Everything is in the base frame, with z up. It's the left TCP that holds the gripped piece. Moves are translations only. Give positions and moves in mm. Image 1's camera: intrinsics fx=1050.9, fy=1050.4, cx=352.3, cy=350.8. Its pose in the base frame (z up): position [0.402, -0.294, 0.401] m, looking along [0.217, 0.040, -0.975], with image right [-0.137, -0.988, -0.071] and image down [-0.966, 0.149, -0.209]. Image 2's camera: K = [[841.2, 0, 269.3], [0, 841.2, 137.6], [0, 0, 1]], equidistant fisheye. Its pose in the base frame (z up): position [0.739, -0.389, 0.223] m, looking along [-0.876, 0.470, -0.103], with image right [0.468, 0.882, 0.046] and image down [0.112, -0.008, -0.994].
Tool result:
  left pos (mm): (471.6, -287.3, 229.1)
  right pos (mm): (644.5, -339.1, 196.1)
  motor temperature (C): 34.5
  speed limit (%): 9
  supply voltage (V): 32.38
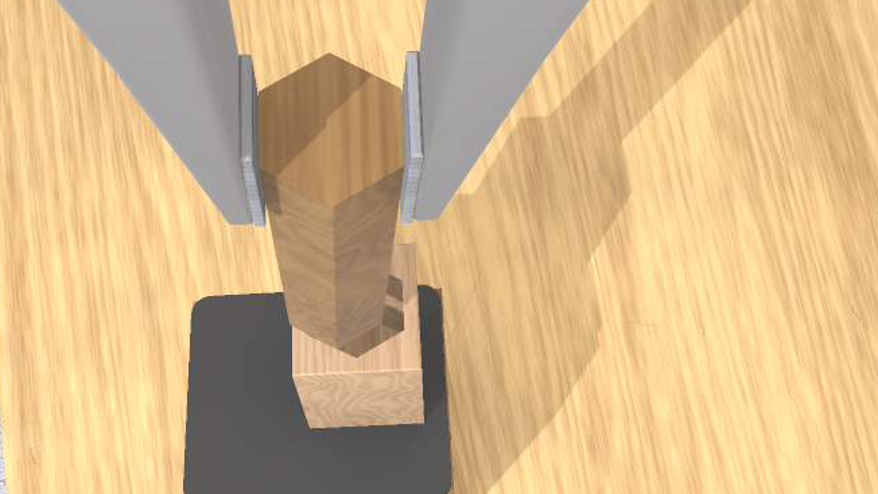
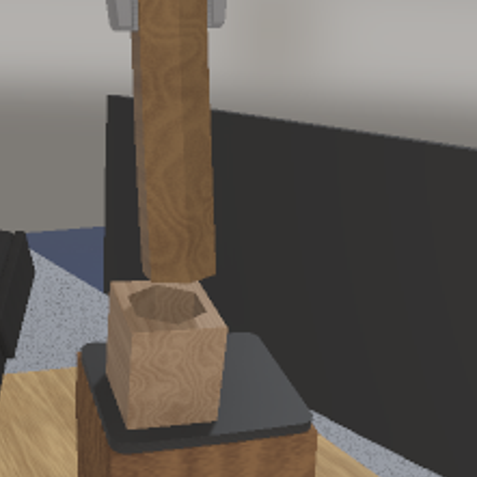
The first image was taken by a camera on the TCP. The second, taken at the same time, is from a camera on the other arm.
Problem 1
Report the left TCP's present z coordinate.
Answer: 229.1
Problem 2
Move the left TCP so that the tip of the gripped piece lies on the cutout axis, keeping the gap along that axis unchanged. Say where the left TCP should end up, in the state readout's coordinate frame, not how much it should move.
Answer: (473.6, -291.8, 228.6)
